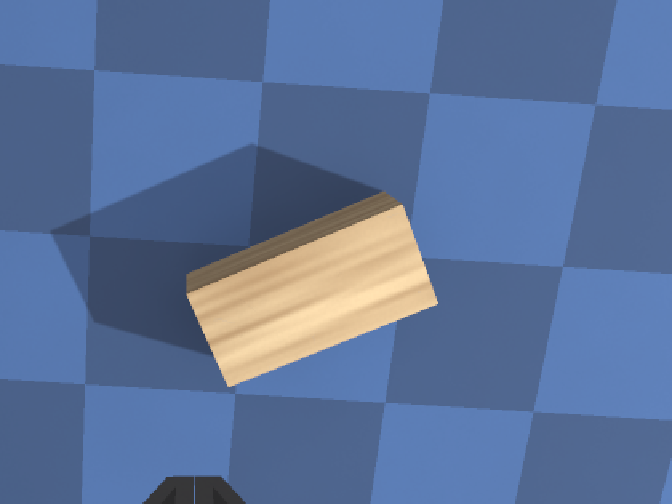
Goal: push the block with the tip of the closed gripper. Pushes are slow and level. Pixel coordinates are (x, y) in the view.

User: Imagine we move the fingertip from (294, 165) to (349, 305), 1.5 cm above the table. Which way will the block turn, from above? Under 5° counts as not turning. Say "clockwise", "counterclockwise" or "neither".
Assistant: clockwise
